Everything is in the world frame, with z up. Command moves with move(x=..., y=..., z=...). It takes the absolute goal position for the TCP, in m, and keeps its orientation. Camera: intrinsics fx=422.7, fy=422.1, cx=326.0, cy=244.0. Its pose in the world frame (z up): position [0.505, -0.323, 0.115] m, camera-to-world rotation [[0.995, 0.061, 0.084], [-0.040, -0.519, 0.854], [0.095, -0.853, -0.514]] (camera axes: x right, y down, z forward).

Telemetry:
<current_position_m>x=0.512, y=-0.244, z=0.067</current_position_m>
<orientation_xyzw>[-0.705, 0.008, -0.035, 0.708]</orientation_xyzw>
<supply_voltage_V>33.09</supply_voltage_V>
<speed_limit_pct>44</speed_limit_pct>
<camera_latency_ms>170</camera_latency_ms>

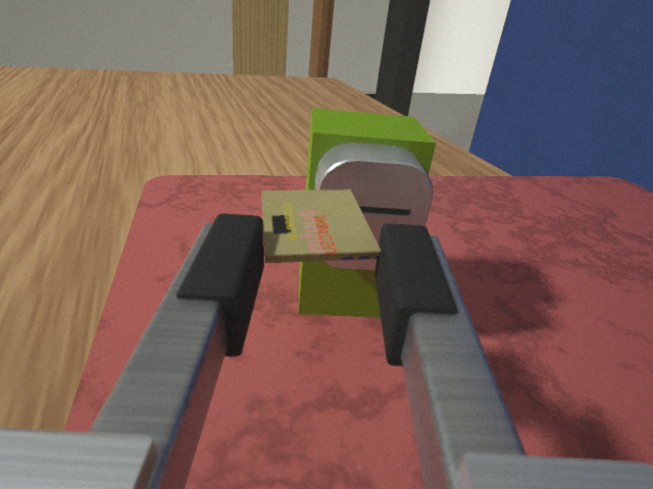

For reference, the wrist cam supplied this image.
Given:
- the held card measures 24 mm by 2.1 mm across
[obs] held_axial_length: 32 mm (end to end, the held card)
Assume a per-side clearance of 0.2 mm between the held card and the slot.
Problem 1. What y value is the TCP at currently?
-0.244
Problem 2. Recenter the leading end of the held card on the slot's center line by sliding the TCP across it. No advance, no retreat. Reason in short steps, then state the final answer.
Now at x=0.512, y=-0.244, z=0.067
Move by x=0.022, y=0.000, z=-0.011
x: 0.512 + 0.022 = 0.534
y: -0.244 + 0.000 = -0.244
z: 0.067 - 0.011 = 0.056
So: move(x=0.534, y=-0.244, z=0.056)
